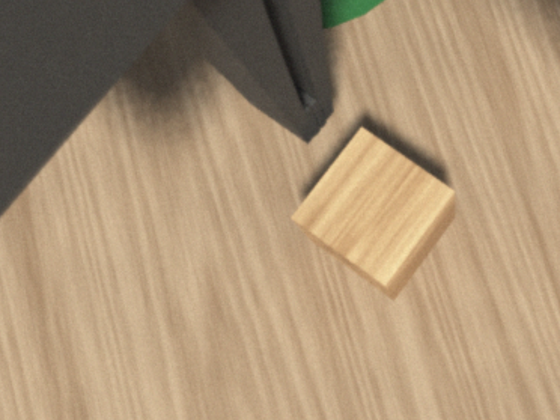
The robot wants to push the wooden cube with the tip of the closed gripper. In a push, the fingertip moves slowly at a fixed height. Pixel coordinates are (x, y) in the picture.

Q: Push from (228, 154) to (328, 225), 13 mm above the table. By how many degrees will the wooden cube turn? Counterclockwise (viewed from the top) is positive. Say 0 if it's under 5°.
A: 14
